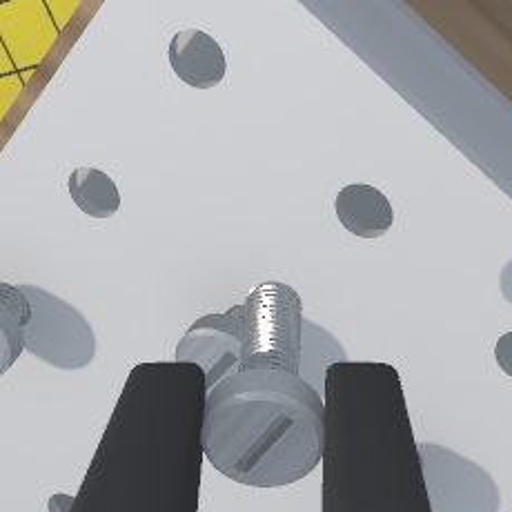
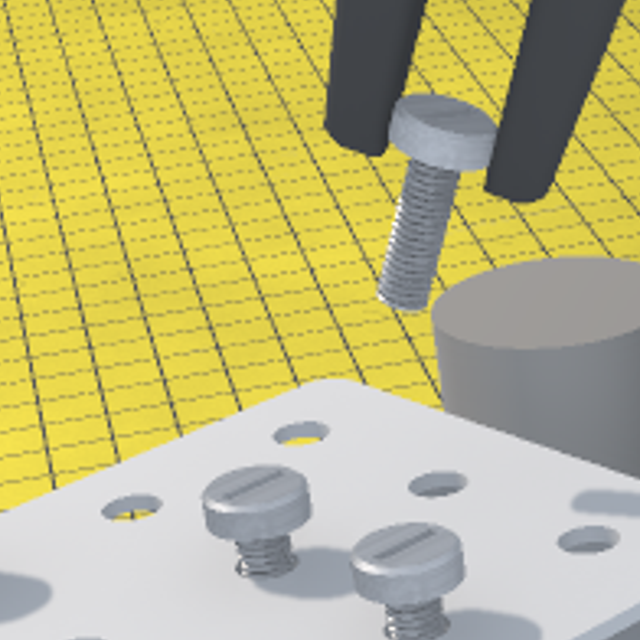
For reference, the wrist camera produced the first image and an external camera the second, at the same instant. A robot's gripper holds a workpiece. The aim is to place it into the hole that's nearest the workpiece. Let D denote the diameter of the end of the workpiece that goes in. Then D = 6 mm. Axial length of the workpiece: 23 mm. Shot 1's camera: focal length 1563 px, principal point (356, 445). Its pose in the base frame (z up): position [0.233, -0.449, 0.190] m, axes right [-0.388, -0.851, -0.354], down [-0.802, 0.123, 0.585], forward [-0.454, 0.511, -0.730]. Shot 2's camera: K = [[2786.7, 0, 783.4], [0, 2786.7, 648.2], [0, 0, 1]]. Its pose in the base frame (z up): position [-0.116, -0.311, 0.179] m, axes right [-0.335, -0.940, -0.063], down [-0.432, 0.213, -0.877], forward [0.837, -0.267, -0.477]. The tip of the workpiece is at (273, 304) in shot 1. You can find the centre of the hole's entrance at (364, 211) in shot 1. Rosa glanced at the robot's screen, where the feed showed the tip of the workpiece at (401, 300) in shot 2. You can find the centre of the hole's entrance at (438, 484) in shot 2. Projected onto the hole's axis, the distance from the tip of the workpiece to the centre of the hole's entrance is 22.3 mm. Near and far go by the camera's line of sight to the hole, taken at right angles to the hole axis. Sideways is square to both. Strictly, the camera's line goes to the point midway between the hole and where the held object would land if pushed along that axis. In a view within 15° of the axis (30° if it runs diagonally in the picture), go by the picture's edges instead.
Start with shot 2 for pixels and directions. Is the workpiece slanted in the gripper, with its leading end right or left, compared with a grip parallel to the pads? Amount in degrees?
0°
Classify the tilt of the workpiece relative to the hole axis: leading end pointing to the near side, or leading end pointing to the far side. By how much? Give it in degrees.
6° to the far side
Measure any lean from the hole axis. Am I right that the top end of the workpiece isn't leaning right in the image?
No
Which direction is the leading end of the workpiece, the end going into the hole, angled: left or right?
left
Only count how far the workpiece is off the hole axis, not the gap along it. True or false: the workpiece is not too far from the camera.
False
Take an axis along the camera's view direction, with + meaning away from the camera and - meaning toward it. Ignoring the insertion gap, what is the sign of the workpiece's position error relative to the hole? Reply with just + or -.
+
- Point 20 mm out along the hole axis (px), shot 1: (296, 303)
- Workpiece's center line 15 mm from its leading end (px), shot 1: (266, 393)
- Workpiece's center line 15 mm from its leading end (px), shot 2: (432, 178)
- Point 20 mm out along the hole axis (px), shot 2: (416, 321)
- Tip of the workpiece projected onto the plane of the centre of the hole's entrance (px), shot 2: (426, 481)
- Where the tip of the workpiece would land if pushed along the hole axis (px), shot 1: (350, 201)
